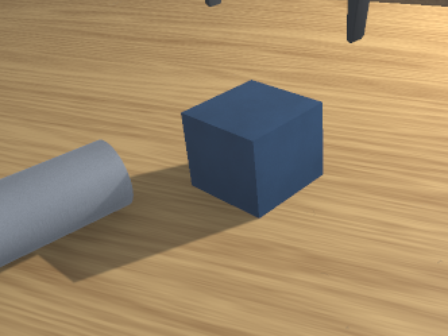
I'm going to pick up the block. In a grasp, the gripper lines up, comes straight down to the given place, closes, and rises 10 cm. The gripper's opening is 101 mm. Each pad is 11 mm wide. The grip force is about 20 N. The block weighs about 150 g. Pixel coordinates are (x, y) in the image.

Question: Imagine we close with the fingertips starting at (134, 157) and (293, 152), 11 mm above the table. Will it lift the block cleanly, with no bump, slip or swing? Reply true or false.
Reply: false
